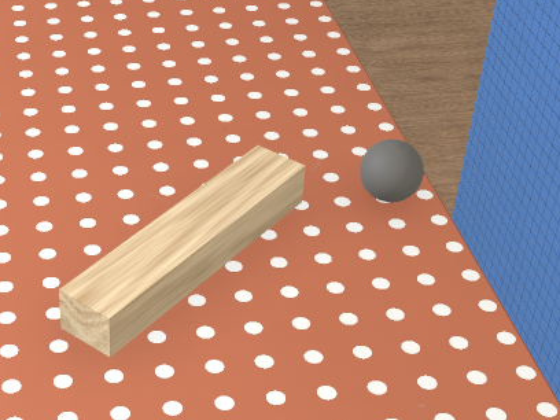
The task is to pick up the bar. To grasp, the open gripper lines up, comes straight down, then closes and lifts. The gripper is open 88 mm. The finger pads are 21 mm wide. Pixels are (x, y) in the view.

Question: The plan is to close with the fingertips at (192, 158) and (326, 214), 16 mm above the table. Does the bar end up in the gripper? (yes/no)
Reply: yes
